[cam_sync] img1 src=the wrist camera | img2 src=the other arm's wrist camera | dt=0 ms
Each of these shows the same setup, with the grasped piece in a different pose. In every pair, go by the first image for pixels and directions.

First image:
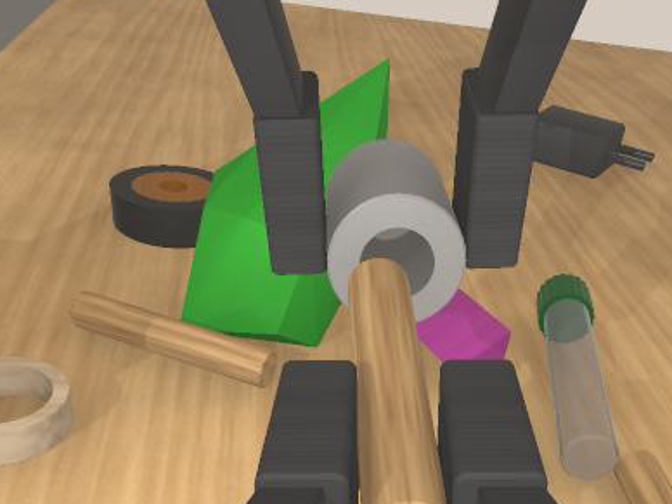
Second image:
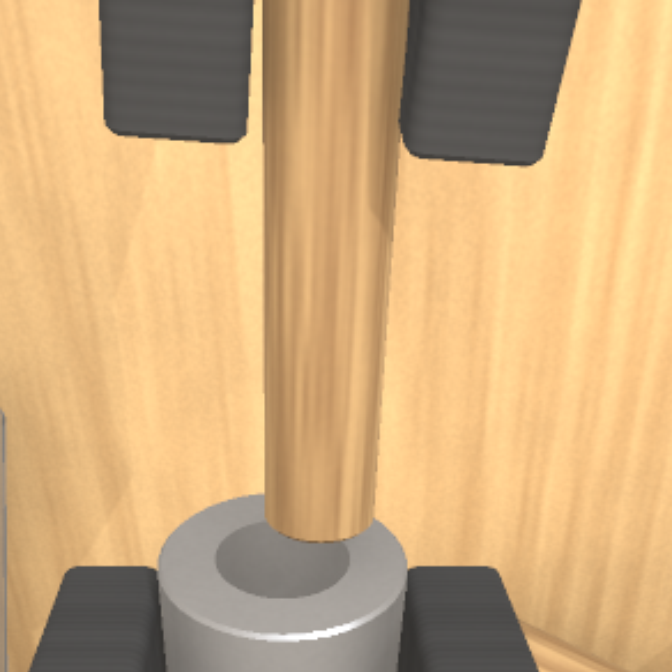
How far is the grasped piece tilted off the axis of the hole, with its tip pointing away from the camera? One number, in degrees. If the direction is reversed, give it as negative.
-5
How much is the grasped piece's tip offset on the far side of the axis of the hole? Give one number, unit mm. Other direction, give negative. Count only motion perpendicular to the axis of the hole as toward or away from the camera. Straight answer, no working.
1.6
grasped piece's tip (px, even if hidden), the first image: (378, 284)
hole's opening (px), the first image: (397, 264)
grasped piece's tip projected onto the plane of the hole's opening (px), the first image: (377, 276)
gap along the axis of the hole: 3.0 mm

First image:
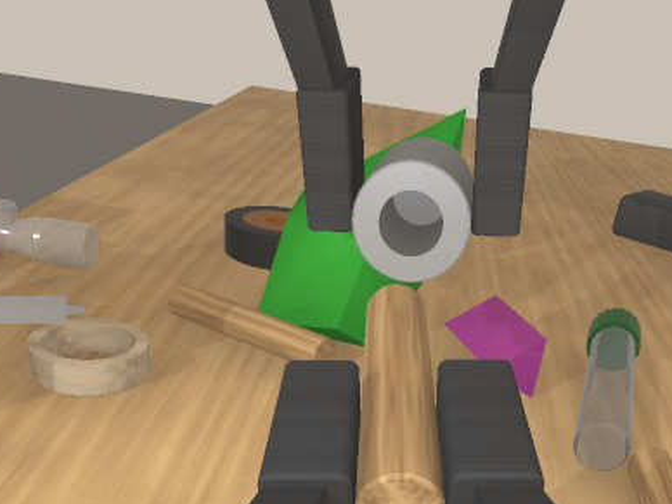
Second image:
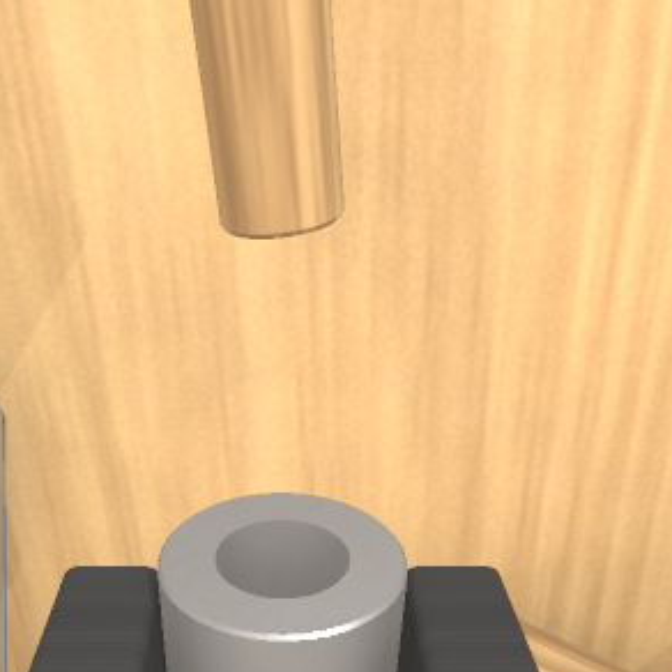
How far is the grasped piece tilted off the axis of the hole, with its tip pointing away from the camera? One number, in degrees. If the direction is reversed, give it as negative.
-2
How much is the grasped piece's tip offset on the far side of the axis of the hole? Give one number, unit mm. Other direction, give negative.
7.9
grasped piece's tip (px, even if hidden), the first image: (396, 311)
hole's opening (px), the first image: (410, 224)
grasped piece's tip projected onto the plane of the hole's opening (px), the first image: (410, 265)
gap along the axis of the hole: 28.0 mm

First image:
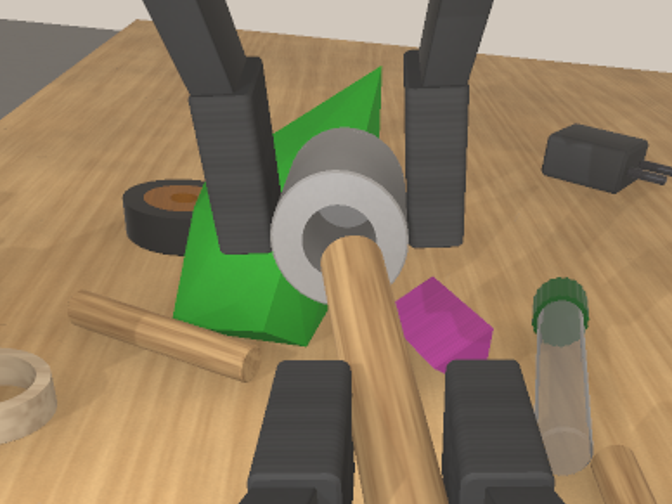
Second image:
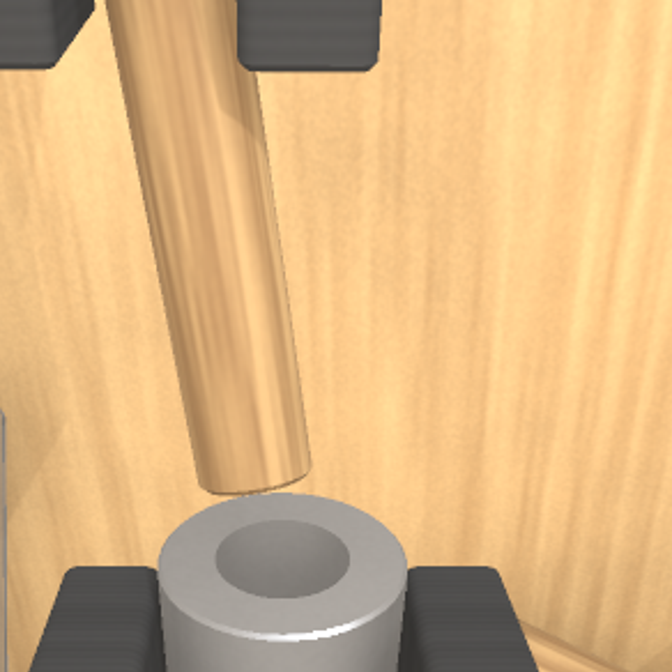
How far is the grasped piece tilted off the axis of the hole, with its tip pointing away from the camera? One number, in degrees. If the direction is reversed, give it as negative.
-14
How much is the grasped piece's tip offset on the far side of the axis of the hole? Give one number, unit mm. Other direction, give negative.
-0.4
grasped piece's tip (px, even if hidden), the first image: (351, 260)
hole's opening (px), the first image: (339, 242)
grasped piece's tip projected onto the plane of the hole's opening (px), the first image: (353, 242)
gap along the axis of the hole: 8.5 mm
